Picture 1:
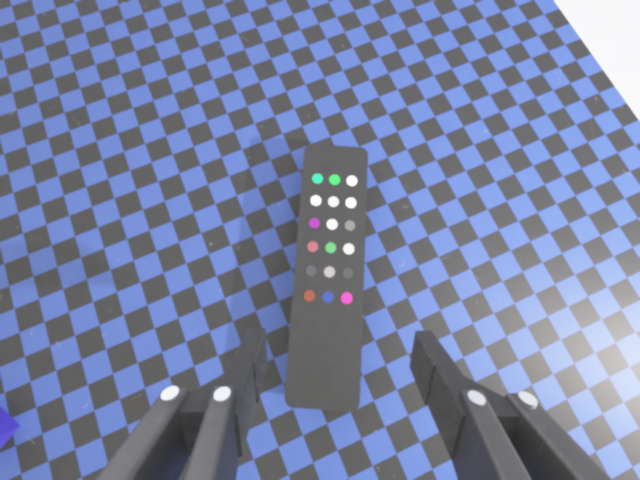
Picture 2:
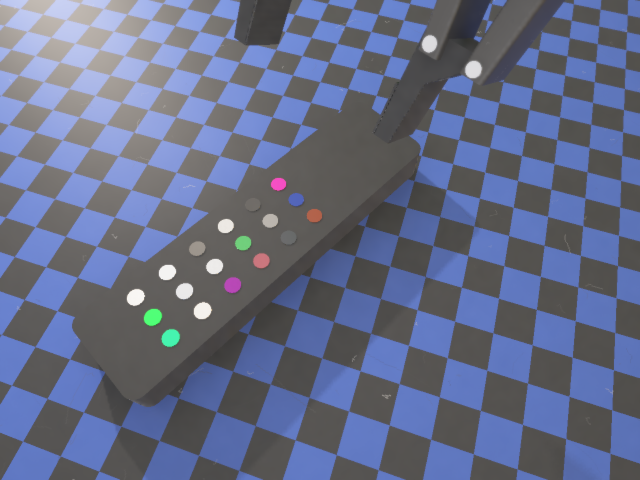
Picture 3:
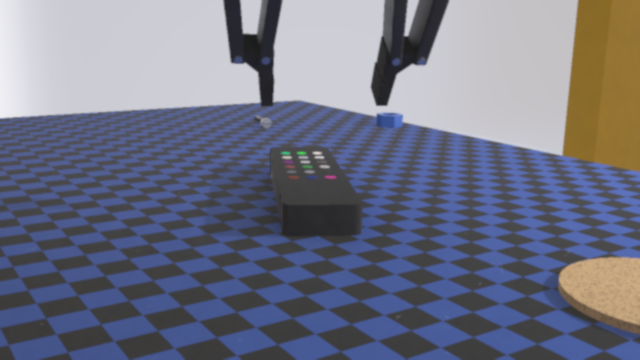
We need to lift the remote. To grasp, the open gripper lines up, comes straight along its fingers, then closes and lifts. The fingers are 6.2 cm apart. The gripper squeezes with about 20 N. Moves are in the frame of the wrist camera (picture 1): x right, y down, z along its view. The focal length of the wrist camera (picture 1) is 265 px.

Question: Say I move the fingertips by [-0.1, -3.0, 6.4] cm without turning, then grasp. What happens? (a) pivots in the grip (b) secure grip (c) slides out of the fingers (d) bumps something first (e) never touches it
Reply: b
